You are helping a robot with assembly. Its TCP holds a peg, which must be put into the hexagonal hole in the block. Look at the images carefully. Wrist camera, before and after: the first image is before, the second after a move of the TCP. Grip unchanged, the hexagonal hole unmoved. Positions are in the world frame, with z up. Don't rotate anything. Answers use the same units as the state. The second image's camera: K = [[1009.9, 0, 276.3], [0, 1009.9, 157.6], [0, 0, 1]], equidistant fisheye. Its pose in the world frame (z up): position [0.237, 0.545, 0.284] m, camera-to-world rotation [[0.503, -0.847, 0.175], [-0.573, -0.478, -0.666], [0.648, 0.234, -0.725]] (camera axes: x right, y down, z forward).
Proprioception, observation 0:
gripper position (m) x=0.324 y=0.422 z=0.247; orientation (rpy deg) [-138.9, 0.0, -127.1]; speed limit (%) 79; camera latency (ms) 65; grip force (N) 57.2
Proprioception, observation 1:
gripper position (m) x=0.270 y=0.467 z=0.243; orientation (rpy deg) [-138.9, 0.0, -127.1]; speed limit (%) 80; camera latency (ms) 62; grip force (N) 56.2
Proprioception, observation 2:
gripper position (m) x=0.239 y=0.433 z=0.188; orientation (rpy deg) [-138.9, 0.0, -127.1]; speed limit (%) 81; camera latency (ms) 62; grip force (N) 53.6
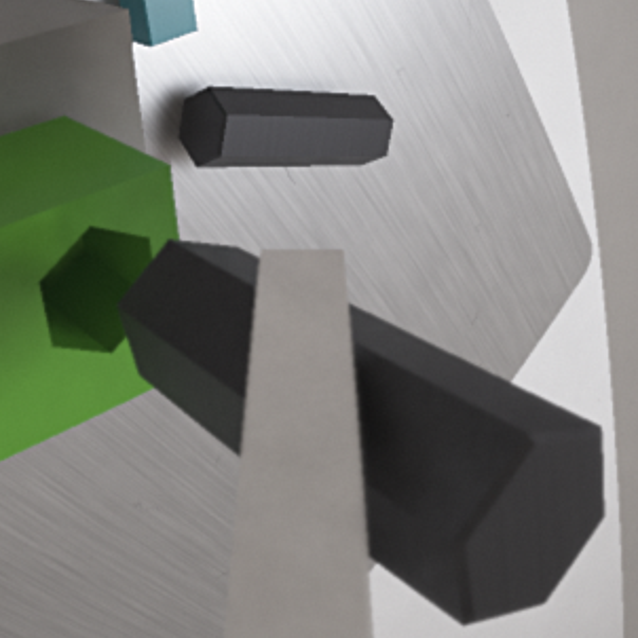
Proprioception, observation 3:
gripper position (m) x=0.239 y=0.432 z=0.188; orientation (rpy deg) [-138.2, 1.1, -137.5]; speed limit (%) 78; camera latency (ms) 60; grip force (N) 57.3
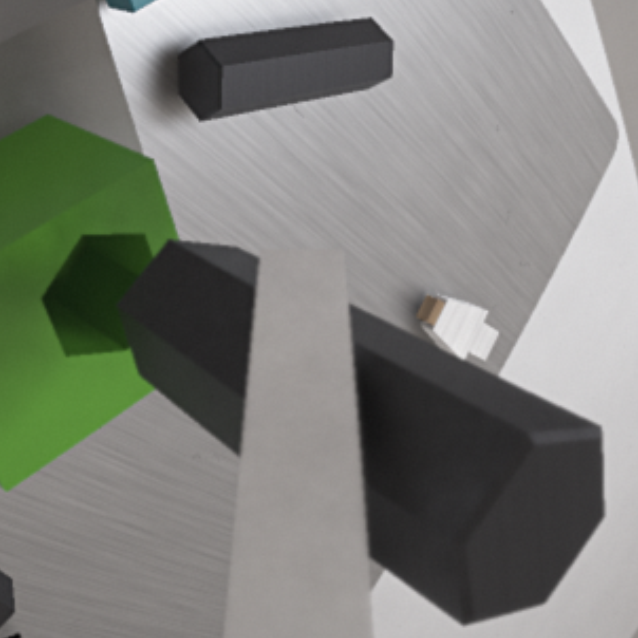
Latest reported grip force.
57.3 N
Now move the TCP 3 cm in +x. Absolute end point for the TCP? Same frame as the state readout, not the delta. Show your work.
Now at x=0.239 y=0.432 z=0.188
Move by x=0.030 y=0.000 z=0.000
x: 0.239 + 0.030 = 0.269
y: 0.432 + 0.000 = 0.432
z: 0.188 + 0.000 = 0.188
Answer: x=0.269 y=0.432 z=0.188
